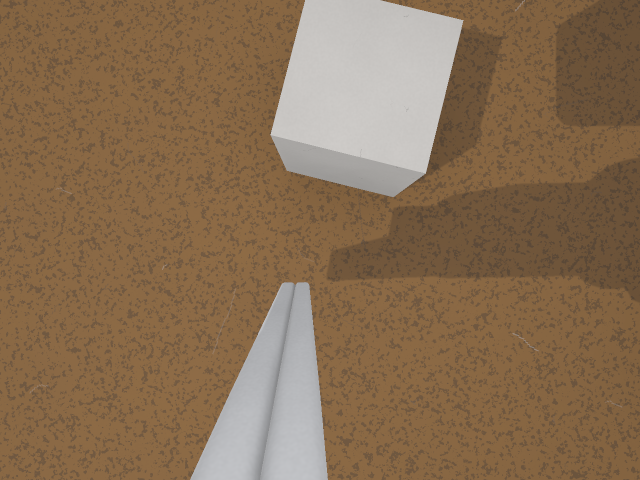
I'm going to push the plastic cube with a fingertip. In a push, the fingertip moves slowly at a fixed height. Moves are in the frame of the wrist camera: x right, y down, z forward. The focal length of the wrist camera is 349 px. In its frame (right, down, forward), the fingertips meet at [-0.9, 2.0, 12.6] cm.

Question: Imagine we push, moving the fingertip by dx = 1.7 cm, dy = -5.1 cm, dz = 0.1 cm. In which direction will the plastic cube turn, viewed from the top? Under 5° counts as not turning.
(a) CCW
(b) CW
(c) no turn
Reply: c
